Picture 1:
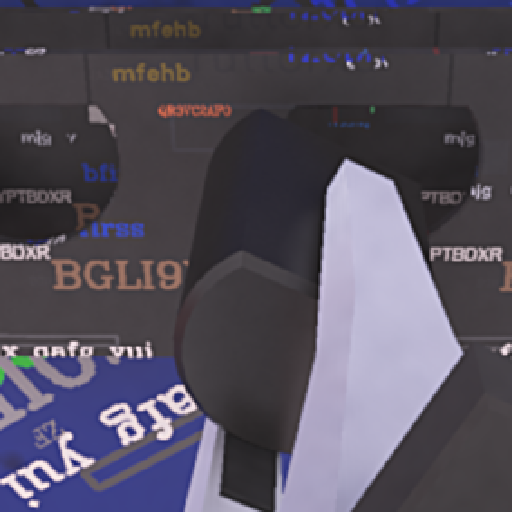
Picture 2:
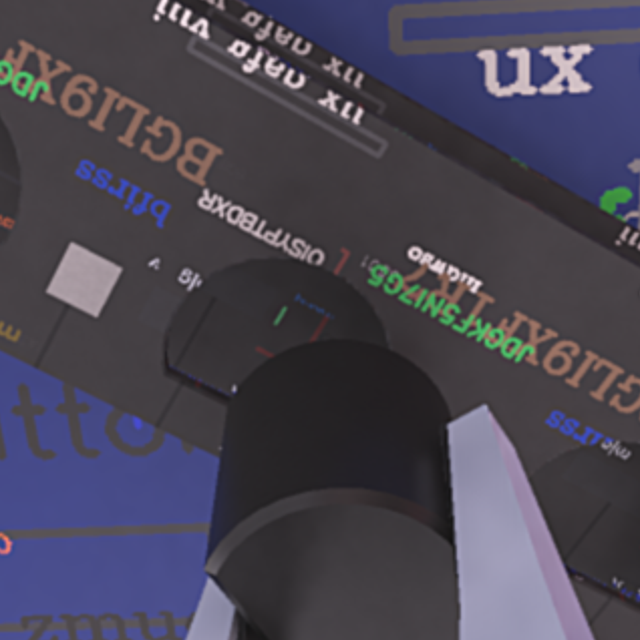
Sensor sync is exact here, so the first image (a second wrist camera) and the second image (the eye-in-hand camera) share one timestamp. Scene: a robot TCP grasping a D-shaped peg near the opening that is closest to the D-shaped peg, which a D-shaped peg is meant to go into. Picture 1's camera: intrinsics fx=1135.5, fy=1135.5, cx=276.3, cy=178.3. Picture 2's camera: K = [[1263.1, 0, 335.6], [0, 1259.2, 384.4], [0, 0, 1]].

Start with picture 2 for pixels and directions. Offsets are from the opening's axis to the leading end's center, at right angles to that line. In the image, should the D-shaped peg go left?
Yes
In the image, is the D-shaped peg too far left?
No
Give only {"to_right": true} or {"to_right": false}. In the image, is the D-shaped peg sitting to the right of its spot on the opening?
{"to_right": true}
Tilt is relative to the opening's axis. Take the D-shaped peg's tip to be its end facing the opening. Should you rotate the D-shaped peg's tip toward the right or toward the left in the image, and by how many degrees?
Toward the right, 1.9°
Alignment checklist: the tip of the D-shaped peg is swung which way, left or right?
left
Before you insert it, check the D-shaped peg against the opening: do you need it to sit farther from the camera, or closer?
Closer
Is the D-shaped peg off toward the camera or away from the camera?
away from the camera
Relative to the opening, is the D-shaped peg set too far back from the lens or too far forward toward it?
Too far back from the lens, 5.2 mm.
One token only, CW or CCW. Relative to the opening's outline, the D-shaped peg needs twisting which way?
CCW
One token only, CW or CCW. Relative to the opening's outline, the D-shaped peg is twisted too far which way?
CW
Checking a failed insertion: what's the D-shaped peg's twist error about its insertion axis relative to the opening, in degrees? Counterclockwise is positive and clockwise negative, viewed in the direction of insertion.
-27.4°
